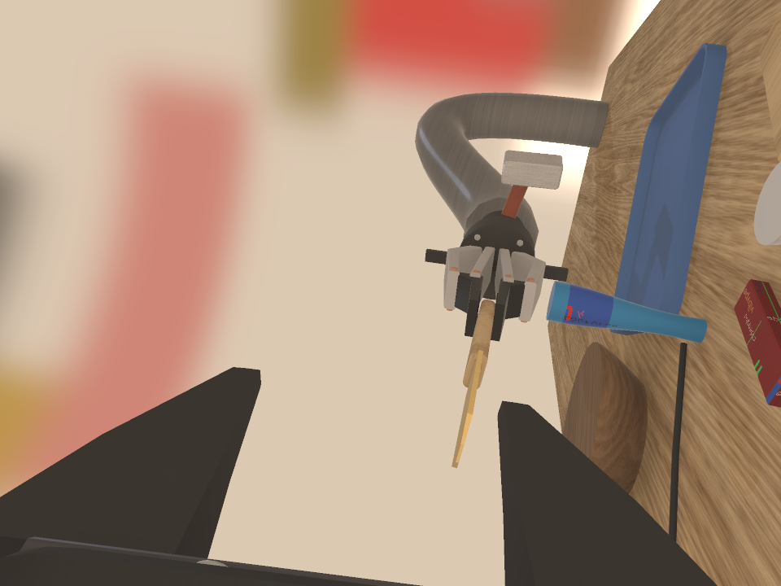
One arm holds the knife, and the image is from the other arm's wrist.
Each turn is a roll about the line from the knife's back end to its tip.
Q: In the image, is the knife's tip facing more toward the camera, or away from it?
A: Toward
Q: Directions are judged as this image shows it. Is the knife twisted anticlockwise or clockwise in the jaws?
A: Clockwise
